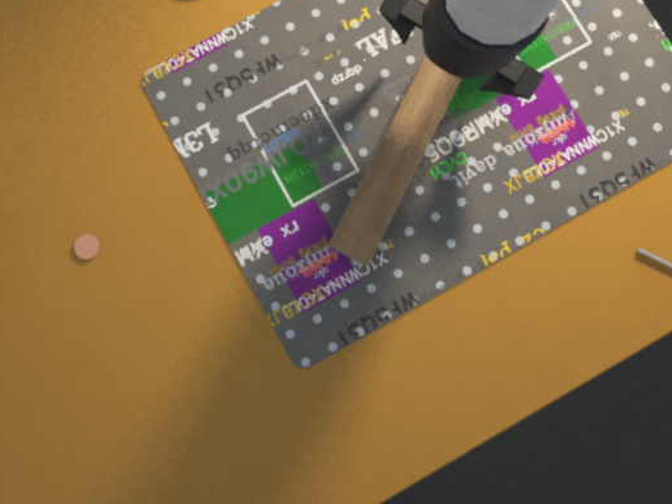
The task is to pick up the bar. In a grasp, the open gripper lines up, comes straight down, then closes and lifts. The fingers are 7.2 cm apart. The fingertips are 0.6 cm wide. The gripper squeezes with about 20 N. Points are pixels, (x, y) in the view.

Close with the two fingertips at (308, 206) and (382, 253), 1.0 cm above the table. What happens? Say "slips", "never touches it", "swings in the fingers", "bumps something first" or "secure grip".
secure grip
